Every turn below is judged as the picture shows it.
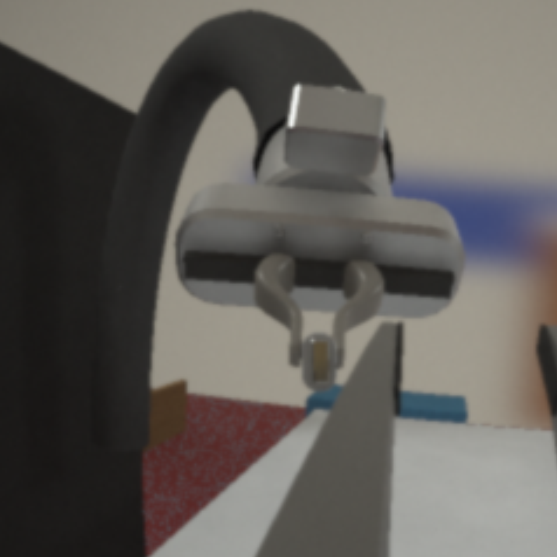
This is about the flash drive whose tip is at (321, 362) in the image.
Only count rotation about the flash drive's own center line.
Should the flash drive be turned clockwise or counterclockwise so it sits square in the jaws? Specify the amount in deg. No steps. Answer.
5° clockwise
